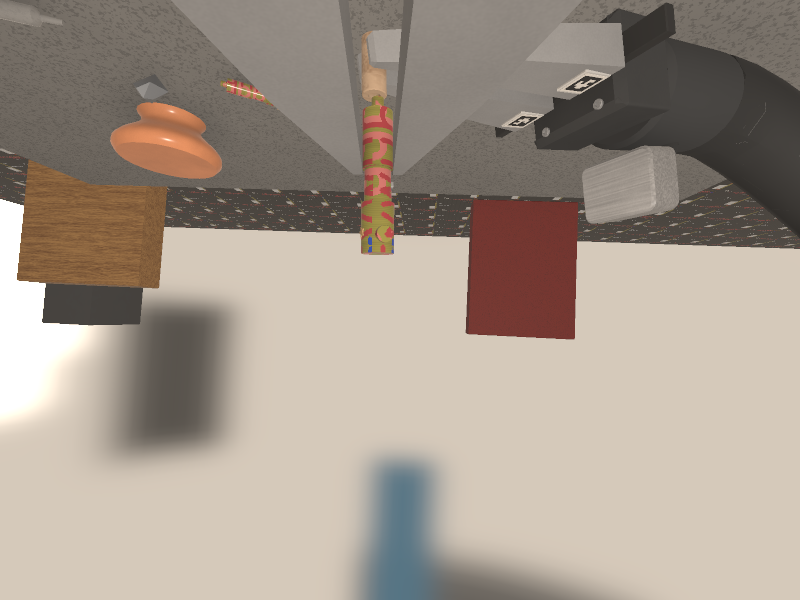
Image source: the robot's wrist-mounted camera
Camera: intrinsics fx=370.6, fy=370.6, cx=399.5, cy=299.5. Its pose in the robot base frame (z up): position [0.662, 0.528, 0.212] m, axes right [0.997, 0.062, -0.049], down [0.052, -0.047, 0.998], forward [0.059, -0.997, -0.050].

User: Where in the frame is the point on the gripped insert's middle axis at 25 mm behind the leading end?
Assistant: (377, 165)
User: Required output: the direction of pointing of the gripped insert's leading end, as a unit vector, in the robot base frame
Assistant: [-0.05, 0.09, -1.00]
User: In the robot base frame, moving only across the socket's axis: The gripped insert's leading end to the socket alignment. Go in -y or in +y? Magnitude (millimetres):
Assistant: 13.8 mm -y
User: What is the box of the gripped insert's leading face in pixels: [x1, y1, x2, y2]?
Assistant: [371, 95, 384, 101]
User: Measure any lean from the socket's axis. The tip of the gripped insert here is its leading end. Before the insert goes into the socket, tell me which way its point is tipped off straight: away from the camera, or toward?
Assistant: Toward
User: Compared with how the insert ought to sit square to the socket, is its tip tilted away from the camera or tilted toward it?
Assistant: Toward it
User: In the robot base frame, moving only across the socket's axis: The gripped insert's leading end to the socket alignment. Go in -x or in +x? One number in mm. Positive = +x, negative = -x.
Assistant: -1.4
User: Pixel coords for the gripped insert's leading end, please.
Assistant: (377, 98)
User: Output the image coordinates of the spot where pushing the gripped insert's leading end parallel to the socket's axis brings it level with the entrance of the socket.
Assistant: (377, 76)
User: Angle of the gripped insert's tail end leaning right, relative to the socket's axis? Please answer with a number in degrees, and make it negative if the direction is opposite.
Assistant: -1
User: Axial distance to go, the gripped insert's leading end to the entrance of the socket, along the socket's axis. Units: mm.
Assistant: 8.5 mm
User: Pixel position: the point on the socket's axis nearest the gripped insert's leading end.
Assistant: (374, 116)
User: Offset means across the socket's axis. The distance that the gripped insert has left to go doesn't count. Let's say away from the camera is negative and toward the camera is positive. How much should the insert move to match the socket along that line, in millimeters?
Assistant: -13.8 mm
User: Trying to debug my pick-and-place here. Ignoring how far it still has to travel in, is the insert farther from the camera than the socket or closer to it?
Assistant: Closer
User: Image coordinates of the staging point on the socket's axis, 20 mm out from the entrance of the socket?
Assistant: (374, 144)
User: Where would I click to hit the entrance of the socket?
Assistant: (374, 96)
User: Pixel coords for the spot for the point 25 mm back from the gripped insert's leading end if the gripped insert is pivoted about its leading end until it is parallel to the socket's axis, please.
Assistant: (378, 164)
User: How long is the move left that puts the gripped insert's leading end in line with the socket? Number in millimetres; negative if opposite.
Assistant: 1.4
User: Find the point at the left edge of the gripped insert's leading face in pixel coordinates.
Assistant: (371, 98)
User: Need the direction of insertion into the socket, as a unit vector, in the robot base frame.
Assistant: [-0.06, 0.04, -1.00]
